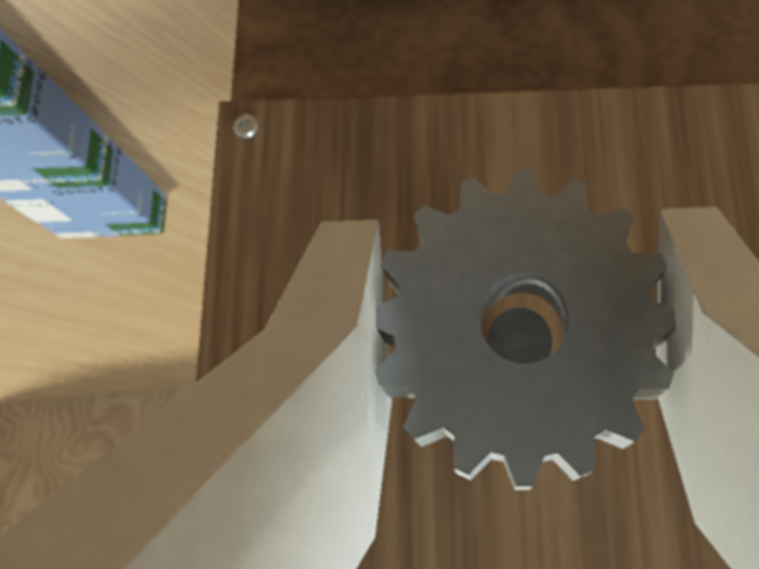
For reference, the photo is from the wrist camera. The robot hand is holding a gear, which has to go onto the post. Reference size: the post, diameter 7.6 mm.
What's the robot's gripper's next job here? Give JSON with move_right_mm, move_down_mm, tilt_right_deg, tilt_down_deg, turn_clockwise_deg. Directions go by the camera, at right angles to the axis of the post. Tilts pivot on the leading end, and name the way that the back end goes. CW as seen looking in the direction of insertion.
{"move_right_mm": -0.3, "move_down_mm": 0.6, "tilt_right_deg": 0, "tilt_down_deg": 0, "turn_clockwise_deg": 0}
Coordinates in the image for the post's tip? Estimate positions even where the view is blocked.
[519, 340]
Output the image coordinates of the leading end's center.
[522, 334]
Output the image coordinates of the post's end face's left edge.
[486, 340]
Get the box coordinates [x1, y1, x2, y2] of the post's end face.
[486, 307, 552, 374]
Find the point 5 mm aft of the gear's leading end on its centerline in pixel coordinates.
[523, 326]
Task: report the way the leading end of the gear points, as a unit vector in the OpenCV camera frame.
[0.00, 0.42, 0.91]
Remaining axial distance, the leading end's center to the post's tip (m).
Can't tell exactly from nearly end-on: roughly 0.0000 to 0.0070 m. A side view would help.
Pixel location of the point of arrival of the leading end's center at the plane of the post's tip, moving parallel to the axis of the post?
[521, 335]
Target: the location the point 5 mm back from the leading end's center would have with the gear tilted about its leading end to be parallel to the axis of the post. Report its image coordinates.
[523, 326]
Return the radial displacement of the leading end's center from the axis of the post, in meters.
0.0006 m
